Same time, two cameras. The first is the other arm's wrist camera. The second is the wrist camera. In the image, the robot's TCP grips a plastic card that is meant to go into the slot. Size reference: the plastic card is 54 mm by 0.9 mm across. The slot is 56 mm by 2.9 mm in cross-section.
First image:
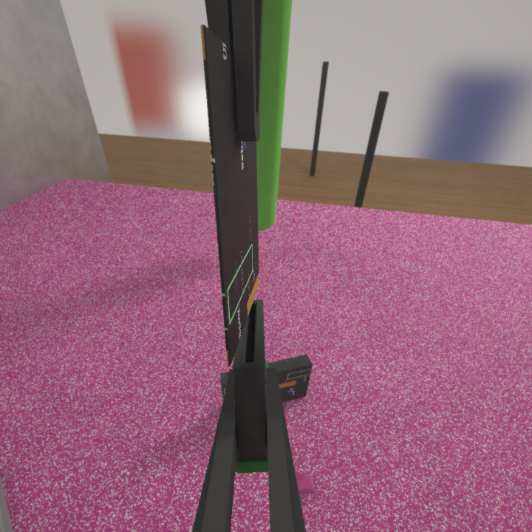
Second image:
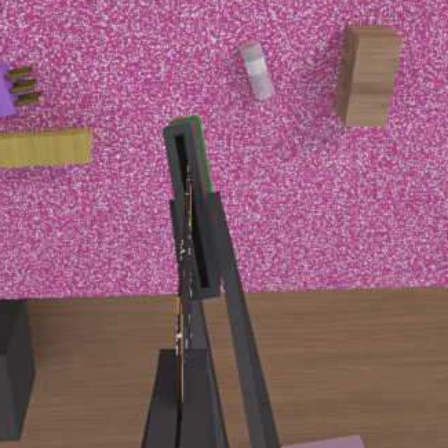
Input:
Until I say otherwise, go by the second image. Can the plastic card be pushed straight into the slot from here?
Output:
Not yet. Tilt the plastic card's rear end 3 deg to the left and 11 deg toward the top of the picture, pivoting on its tip. Turn it 10 deg anticlockwise, as seen from its rear end. Shift the plastic card 0.0078 m toward the top of the picture. Then push it straight in.
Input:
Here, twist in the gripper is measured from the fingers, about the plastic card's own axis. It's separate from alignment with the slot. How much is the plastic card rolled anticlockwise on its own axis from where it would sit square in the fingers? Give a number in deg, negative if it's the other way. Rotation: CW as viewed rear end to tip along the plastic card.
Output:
0
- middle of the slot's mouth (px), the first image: (251, 325)
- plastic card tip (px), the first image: (246, 317)
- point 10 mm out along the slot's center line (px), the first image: (250, 303)
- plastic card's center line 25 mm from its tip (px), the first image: (244, 258)
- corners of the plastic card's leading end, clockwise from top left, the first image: (256, 285), (258, 286), (231, 363), (228, 363)
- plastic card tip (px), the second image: (189, 239)
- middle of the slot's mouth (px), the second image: (191, 212)
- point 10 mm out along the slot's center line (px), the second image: (189, 218)
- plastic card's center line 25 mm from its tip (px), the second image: (188, 276)
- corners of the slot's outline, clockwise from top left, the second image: (174, 136), (182, 135), (208, 288), (200, 289)
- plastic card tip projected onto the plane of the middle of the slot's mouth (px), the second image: (191, 234)
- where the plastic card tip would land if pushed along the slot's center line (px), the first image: (247, 333)
